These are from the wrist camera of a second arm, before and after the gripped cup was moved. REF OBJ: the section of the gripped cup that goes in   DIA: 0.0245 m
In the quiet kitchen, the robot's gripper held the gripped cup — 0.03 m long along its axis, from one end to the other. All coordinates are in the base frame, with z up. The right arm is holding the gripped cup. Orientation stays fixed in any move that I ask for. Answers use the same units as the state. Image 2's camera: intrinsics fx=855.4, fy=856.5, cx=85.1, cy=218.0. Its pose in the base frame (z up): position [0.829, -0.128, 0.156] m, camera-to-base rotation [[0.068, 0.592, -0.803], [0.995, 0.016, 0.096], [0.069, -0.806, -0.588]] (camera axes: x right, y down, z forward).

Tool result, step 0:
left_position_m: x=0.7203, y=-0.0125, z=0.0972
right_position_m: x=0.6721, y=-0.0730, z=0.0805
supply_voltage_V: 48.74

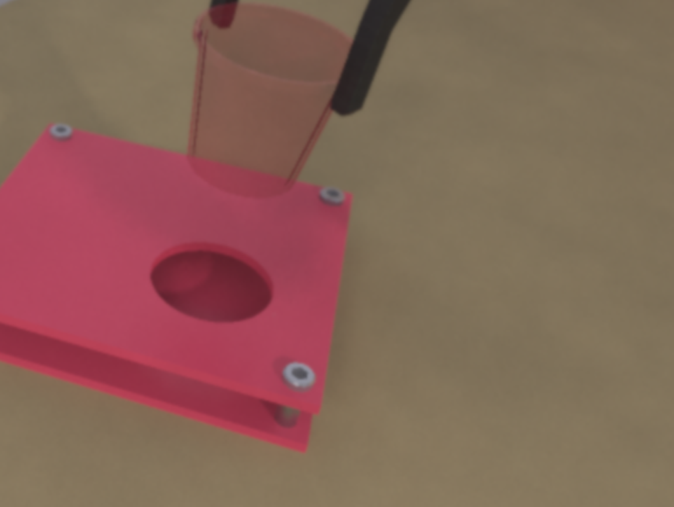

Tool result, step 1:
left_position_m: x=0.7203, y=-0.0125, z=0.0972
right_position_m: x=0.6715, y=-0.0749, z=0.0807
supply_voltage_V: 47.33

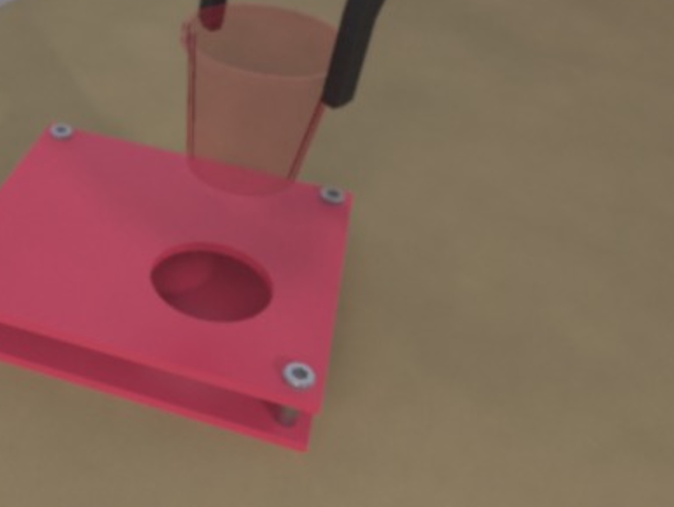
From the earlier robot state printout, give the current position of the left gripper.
x=0.7203, y=-0.0125, z=0.0972
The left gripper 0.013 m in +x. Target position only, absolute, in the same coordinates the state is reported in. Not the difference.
x=0.7333, y=-0.0125, z=0.0972
